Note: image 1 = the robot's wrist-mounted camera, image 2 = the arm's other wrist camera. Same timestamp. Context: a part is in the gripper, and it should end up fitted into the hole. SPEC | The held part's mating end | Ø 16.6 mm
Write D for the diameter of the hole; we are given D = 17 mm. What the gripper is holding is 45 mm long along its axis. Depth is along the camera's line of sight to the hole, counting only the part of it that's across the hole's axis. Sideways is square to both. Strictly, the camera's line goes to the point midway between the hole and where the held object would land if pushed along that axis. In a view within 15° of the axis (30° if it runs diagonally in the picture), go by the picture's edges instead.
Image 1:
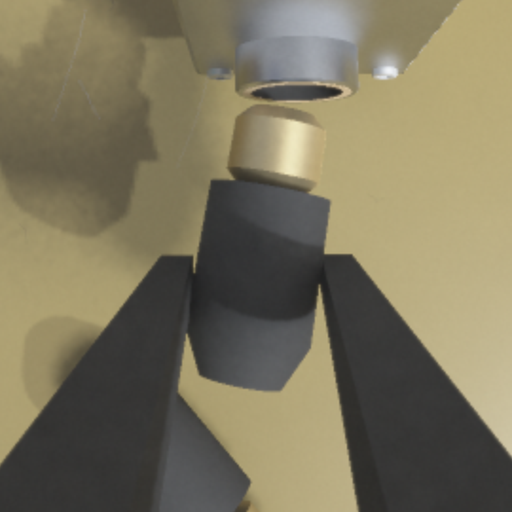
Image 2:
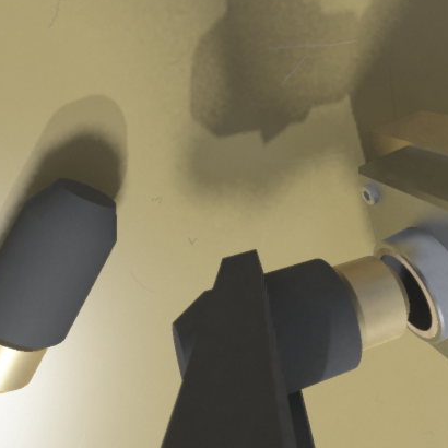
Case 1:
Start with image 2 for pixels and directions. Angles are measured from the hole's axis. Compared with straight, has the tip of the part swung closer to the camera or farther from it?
farther
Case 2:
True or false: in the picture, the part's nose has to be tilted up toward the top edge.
True
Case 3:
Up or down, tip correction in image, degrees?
Up 8°
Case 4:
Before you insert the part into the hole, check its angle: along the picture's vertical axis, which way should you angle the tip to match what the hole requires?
Up
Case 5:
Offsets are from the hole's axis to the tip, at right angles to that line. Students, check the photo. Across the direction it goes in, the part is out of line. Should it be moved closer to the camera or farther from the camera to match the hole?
Farther
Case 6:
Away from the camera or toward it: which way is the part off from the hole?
toward
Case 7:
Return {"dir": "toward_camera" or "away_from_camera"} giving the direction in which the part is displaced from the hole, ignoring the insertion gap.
{"dir": "toward_camera"}
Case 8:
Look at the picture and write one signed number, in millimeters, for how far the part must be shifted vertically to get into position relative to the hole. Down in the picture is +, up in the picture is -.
+1.1 mm
